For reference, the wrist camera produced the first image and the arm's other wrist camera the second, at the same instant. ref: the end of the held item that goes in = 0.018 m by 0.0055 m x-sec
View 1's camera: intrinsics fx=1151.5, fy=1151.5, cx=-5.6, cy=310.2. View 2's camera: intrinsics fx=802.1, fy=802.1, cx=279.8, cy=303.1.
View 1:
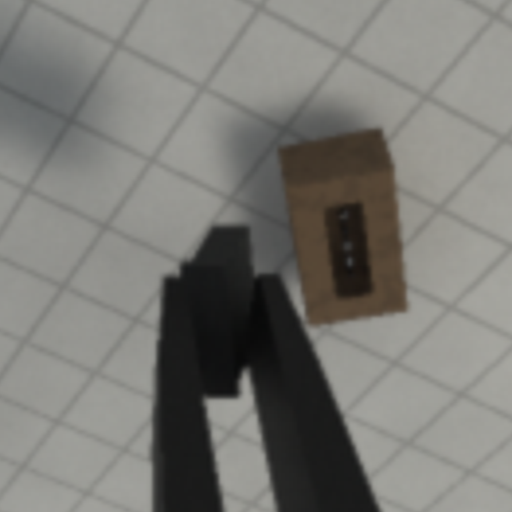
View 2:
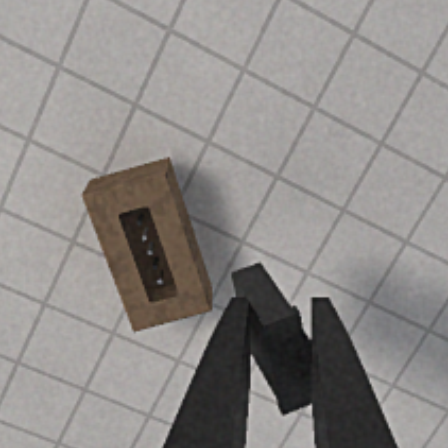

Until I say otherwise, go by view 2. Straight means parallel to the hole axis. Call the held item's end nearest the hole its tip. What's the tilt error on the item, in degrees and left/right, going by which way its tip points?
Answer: 18° left

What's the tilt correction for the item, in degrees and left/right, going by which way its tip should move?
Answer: 18° right

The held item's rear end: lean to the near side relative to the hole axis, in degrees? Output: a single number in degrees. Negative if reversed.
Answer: -10

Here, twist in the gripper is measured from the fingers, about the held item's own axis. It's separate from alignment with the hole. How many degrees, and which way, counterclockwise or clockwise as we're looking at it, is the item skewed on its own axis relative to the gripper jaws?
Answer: 9 degrees counterclockwise

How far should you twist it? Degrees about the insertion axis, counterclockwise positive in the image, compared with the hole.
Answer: +3

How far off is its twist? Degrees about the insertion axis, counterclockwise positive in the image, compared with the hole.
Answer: -3

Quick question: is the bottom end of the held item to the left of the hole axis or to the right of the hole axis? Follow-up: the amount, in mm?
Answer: Right, 19.1 mm

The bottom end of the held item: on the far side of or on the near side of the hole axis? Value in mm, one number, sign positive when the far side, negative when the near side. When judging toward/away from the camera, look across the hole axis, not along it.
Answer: 3.2
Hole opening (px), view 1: (349, 252)
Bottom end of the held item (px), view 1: (236, 282)
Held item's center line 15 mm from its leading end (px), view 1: (212, 327)
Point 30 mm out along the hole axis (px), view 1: (381, 383)
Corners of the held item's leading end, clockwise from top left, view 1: (211, 224), (249, 223), (260, 338), (223, 337)
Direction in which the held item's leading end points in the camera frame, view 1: [0.38, -0.43, 0.82]
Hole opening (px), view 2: (149, 255)
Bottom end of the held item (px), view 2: (254, 307)
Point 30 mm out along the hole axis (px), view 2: (134, 323)
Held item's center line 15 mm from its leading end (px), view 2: (286, 359)
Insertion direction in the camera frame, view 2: [-0.07, -0.40, 0.92]
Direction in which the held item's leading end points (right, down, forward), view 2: [-0.36, -0.54, 0.76]
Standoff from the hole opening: 14.7 mm
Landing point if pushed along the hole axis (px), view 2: (251, 276)
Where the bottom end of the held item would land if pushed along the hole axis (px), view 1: (229, 224)

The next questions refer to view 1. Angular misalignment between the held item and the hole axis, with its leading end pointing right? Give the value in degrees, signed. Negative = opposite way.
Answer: 13

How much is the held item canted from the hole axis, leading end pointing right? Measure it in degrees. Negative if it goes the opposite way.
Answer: 13
